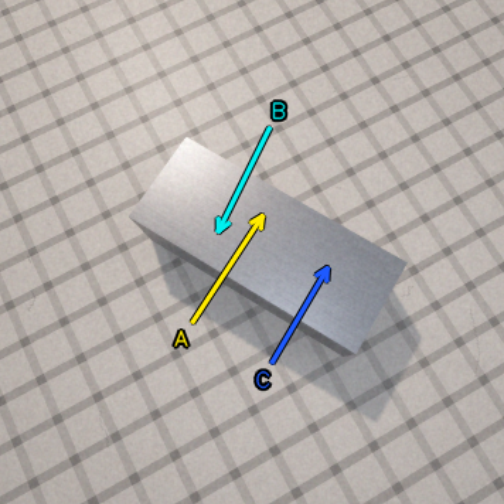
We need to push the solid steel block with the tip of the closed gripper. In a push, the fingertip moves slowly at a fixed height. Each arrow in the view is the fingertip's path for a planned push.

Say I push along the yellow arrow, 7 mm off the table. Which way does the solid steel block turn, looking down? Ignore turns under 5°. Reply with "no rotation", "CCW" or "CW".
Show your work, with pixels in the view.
The push goes from (192, 322) to (262, 216).
In the view, it goes mostly up.
The center of mass is at (267, 250). Projected to the push's height, it's at (267, 255).
The push's line passes left of the center of mass.
Pushing up, left of the center of mass, turns it clockwise.
Answer: CW
